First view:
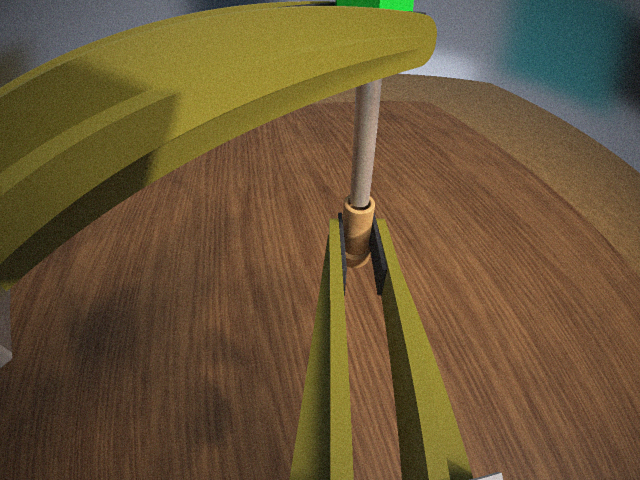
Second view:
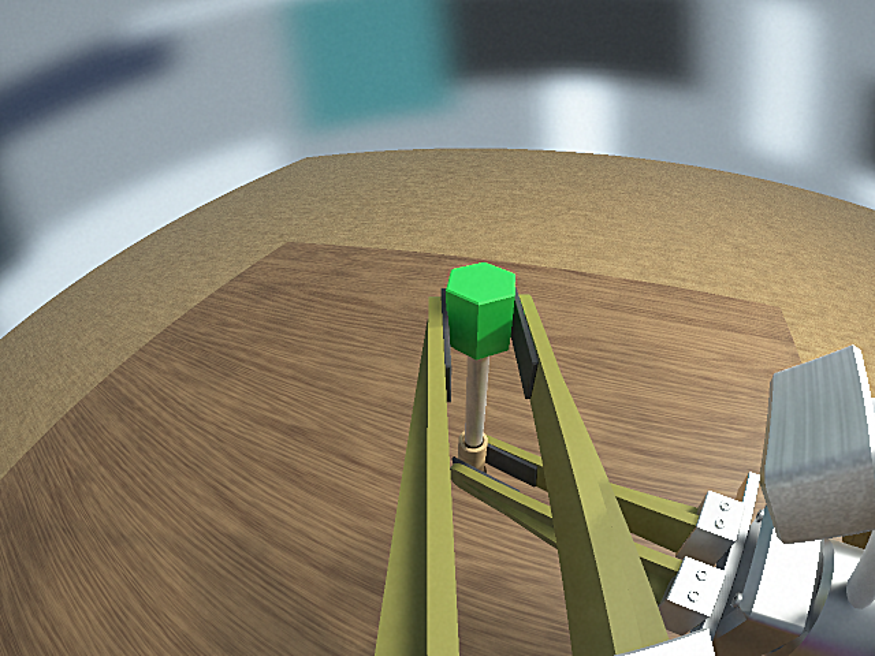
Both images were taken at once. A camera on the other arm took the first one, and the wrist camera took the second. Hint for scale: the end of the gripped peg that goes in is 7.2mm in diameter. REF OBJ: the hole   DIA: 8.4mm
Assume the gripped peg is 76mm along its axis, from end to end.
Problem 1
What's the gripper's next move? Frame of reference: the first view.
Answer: It's lined up and straight, so guide it straight in.
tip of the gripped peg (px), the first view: (359, 202)
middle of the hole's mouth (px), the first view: (359, 202)
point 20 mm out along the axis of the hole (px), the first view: (364, 157)
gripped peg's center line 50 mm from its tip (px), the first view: (369, 69)
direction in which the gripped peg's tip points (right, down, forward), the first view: [0.02, 0.66, 0.75]
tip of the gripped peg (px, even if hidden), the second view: (473, 440)
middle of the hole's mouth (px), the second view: (473, 439)
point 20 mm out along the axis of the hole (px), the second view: (475, 409)
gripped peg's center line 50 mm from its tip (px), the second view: (478, 349)
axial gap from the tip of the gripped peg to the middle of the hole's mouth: 0.2 mm
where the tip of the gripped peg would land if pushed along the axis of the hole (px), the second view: (473, 440)
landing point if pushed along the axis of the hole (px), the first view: (359, 202)
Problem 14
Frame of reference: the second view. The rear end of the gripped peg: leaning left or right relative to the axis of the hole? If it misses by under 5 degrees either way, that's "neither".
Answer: neither
